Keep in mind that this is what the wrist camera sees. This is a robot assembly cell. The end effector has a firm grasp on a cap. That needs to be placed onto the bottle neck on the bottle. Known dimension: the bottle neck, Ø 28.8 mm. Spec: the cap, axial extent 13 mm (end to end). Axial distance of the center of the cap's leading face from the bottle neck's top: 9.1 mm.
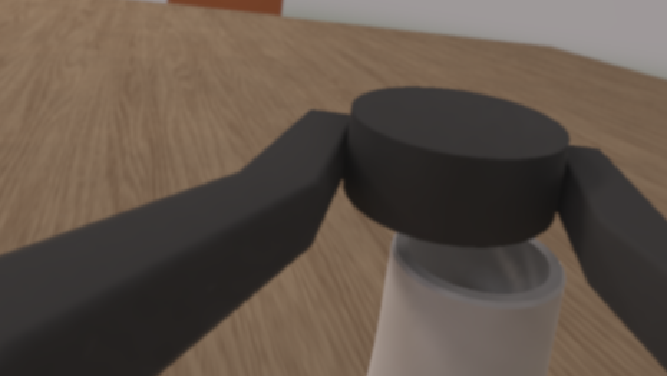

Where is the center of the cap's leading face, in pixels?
[449, 191]

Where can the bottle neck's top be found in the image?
[478, 252]

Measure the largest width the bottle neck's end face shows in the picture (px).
171

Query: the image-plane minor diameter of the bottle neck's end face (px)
80

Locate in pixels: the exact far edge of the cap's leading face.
[458, 155]

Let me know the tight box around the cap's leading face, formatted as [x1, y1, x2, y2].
[342, 151, 554, 248]

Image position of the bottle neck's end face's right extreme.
[562, 269]

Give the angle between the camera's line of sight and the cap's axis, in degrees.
66

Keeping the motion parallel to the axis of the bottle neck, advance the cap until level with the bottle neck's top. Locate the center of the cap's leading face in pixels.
[440, 243]

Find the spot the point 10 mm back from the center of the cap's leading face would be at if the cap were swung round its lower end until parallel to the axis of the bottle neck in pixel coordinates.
[459, 132]

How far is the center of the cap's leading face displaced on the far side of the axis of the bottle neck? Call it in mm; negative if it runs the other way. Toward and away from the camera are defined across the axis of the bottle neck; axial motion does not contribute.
0.4

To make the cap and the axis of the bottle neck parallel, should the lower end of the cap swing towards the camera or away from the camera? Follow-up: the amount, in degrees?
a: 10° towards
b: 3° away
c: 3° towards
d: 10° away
c

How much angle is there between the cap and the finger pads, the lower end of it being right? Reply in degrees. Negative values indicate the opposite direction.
0

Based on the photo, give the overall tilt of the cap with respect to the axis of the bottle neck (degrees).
3
